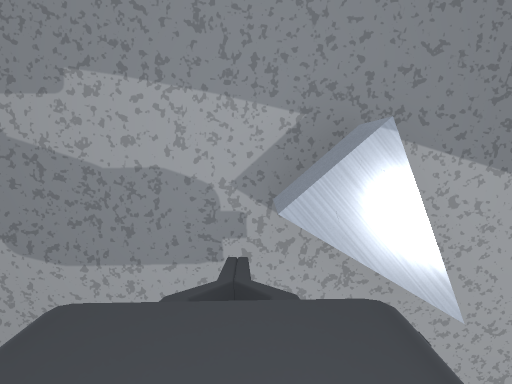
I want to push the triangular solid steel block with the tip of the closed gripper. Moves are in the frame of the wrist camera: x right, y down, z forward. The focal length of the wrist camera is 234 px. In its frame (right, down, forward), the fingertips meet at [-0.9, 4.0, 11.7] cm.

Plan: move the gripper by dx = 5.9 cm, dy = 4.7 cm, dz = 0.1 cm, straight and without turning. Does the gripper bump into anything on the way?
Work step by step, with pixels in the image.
Path of the gripper's tip: [238, 272] to [355, 365]
Height above the table: 1.9 cm to 2.6 cm
Nothing is in the way.
Answer: No.
